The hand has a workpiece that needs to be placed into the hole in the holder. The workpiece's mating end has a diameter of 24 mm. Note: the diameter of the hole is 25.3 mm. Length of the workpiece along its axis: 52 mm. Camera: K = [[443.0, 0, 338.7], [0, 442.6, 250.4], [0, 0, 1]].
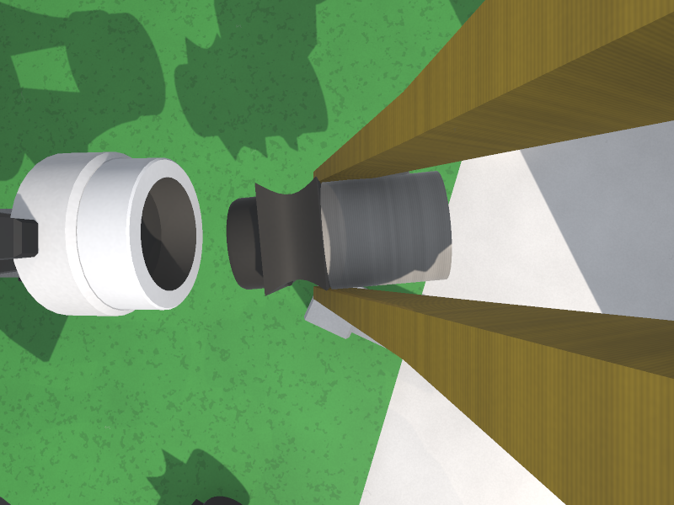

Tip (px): [240, 244]
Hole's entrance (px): [172, 234]
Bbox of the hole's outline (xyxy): [140, 177, 196, 290]
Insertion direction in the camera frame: [-0.99, 0.00, 0.11]
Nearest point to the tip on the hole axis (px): [213, 234]
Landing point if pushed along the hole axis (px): [205, 244]
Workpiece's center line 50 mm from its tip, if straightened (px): [434, 244]
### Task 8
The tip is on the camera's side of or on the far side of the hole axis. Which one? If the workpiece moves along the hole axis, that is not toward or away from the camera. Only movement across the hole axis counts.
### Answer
Far side
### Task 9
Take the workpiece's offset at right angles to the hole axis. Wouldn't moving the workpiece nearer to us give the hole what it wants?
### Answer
Yes
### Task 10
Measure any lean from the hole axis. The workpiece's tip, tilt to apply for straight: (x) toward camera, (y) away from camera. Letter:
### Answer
y
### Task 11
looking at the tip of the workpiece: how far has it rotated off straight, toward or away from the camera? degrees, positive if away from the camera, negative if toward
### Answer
-3.3°
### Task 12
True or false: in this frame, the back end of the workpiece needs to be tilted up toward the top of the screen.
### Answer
False
